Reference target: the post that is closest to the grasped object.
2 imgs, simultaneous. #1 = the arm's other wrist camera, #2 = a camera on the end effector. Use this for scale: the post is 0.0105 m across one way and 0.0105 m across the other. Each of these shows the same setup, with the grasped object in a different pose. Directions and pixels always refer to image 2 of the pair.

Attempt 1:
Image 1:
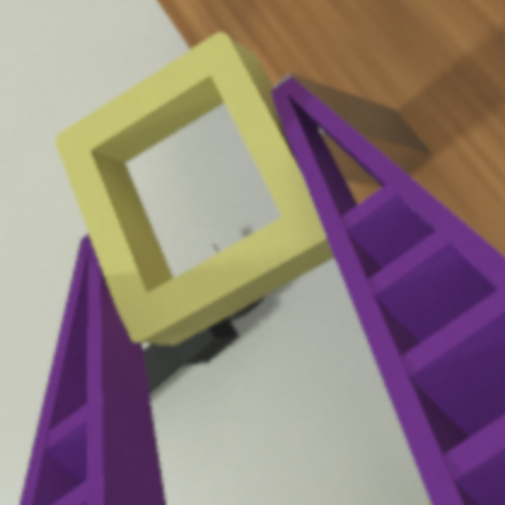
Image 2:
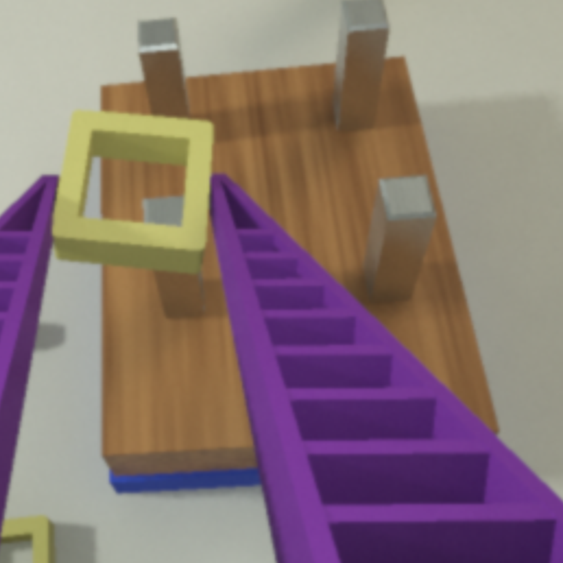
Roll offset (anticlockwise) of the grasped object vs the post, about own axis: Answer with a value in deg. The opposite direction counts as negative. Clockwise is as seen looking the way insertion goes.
-7
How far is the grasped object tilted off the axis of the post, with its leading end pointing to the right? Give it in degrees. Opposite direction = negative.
-8
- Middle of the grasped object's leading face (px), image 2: (135, 202)
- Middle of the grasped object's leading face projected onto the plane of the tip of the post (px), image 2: (154, 272)

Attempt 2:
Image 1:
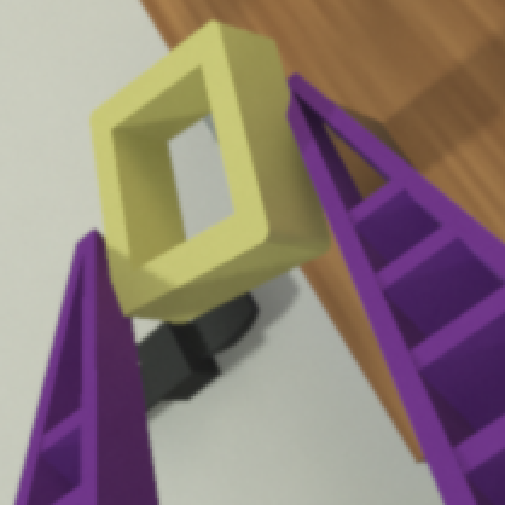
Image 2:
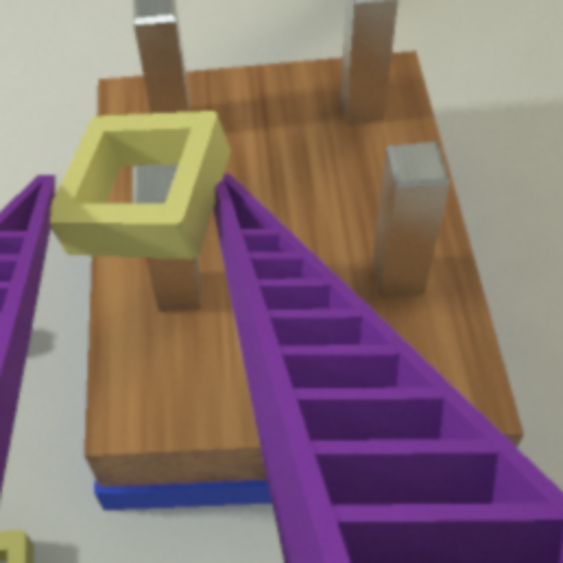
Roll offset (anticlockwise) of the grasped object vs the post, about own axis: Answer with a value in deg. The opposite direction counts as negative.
-16
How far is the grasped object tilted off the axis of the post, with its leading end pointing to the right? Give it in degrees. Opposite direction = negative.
10
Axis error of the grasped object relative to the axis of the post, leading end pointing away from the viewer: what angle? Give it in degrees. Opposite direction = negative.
-11
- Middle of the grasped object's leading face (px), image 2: (149, 200)
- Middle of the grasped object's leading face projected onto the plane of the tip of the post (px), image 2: (158, 239)
